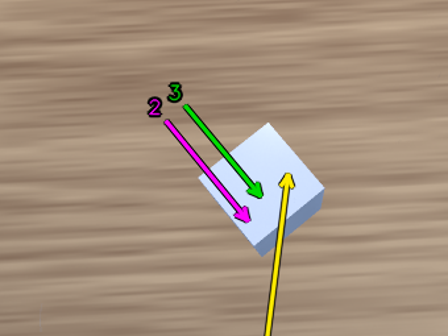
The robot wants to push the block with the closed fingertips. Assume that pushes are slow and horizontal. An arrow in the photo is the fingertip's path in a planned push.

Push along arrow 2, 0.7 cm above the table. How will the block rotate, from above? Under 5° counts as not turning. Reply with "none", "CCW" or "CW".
CCW
